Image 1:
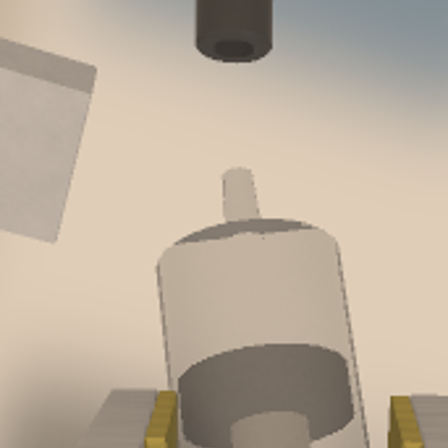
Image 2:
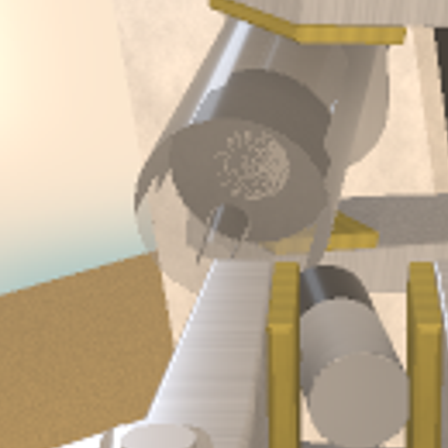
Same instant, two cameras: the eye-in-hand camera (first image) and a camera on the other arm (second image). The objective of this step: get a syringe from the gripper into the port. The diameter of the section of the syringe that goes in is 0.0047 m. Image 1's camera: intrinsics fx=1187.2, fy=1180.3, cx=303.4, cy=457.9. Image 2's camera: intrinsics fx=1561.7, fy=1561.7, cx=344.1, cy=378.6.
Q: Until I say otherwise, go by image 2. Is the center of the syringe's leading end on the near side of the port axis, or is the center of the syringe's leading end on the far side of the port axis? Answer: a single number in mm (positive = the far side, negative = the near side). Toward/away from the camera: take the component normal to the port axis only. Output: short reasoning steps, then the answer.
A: Image 2: tip at [214, 259], port at [324, 307]
Image 1: tip at [237, 175], port at [233, 48]
Let g be the gap along the axis, d the offset away from image 2's camera, and s the offset to the right in image 2
s ≈ -9.2 mm
In image 2 it looks 8.8 mm out along the axis: 0.36 g - 0.93 d - 0.08 s = 8.8
In image 1 it looks 14.9 mm out along the axis: 0.92 g - 0.13 d - 0.37 s = 14.9
Solving: g = 11.9 mm, d = -4.1 mm
=> -4.1
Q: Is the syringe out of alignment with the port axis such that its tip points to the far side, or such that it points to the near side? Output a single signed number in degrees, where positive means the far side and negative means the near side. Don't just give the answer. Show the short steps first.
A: Tip at [214, 259]
50 mm back along its center line: [277, 103]
If it were straight, that would be at [189, 144]
The difference has a component of 17.5 px to the near side
At about 7.4 px/mm, that's 17.5 / 7.4 = 2.4 mm
Its tail end leans asin(2.4 / 50) = 3° that way, so its tip points to the far side
=> 3
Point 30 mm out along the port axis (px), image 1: [227, 302]
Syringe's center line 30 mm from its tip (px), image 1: [266, 400]
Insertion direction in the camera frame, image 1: [0.02, -1.00, 0.07]
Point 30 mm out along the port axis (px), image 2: [290, 220]
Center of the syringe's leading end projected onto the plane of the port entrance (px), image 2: [222, 296]
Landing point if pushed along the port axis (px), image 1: [239, 82]
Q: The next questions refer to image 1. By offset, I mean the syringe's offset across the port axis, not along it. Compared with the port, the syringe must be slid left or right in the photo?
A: Left
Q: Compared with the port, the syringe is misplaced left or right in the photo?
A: Right
